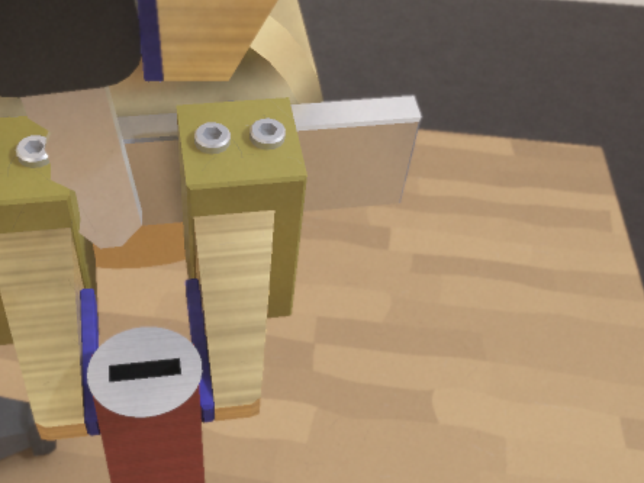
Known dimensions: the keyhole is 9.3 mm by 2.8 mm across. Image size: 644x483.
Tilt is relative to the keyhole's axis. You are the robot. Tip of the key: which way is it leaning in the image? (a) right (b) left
a
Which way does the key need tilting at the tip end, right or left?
Left
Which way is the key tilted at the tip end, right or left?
Right
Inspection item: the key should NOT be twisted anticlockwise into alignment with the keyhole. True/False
False
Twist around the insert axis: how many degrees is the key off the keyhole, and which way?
4.8°, clockwise
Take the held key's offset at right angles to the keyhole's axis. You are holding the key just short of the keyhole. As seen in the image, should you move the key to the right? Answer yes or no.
Yes
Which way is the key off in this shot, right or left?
It's off to the left.
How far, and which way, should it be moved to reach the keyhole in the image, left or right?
1.9 mm right
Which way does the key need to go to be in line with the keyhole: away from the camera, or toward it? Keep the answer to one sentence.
It needs to go toward the camera.
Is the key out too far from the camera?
Yes
